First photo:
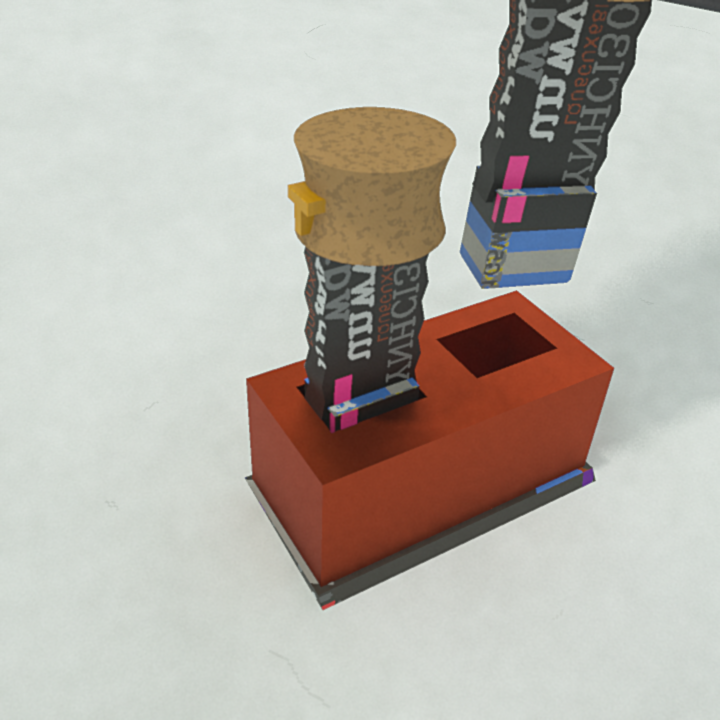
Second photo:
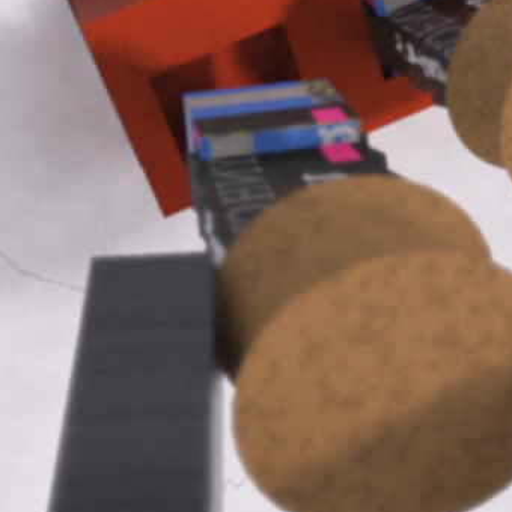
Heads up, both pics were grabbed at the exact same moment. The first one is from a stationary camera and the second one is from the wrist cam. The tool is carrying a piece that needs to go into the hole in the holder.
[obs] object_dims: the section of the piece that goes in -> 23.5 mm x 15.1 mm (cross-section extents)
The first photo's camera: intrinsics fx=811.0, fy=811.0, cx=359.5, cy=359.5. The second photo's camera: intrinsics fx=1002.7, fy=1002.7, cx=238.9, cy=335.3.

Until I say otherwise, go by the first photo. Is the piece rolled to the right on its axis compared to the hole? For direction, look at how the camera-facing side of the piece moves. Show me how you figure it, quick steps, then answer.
Across its leading end, its midline runs from (471, 272) to (554, 266)
Matched to the hole, that would run from (477, 279) to (547, 260)
So it's rolled about 16° to the left
Final answer: No
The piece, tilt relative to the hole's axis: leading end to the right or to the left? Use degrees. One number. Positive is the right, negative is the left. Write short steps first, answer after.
Leading end at (513, 269)
50 mm back along its center line: (564, 68)
If it were straight, that would be at (551, 66)
The difference has a component of 12.7 px to the right
At about 4.89 px/mm, that's 12.7 / 4.89 = 2.6 mm
Its back end leans asin(2.6 / 50) = 3° that way, so its leading end points to the left
Final answer: -3
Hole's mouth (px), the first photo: (496, 343)
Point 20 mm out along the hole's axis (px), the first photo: (508, 280)
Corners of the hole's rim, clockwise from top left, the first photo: (435, 339), (514, 312), (557, 348), (476, 378)
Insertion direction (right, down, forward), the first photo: [-0.04, 0.78, 0.63]
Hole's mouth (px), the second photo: (232, 95)
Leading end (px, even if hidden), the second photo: (256, 129)
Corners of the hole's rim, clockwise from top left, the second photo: (148, 78), (282, 22), (312, 112), (184, 165)
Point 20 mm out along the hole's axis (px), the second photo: (253, 127)
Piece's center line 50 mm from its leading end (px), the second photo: (319, 245)
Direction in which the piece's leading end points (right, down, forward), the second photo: [-0.14, -0.47, 0.87]
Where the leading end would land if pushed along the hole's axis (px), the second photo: (230, 90)
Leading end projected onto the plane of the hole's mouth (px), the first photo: (499, 346)
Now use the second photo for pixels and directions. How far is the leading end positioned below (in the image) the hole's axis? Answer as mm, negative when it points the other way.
-1.1
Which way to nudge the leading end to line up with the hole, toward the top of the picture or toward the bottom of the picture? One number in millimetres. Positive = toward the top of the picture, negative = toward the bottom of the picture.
-1.1
